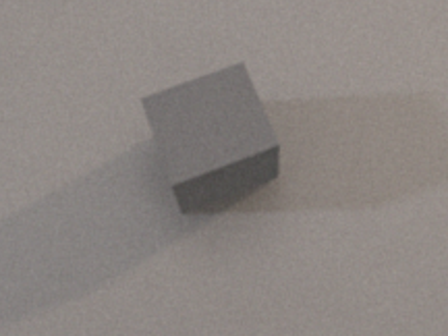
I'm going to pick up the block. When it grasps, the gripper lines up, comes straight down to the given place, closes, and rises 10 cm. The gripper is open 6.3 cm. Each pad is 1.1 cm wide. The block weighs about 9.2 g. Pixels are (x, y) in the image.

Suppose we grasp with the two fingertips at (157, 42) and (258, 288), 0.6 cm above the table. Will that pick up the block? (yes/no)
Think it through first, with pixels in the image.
Way in: clear.
The fingers overlap it by 1.5 cm from their tips.
Width at the pads: 1.9 cm
Once gripped, the pads press on it head-on.
Weight: about 9.2 g
Center of mass: (212, 139), 0.3 cm horizontally from the middle of where it's gripped
The pads can hold that.
Answer: yes
